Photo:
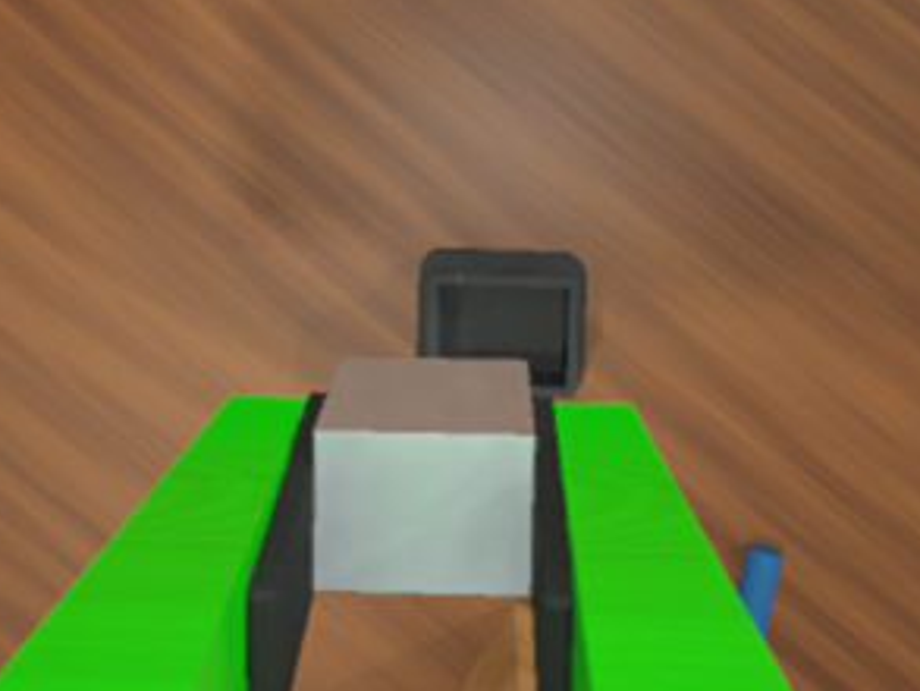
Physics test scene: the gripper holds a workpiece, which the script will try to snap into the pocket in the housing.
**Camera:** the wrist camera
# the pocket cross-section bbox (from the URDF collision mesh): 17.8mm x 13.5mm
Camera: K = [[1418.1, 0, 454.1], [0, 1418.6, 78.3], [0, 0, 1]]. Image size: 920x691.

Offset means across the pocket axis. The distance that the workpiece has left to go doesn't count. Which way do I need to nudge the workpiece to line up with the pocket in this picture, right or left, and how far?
Right, 7.0 mm
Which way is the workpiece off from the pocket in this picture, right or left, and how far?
Left, 7.0 mm
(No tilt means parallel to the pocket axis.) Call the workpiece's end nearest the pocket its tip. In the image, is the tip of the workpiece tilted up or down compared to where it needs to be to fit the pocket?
up
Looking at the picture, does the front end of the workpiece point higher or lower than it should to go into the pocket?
higher
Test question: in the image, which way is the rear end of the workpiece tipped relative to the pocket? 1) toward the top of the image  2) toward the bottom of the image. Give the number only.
2
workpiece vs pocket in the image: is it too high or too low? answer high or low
high
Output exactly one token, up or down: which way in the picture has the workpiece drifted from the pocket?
up
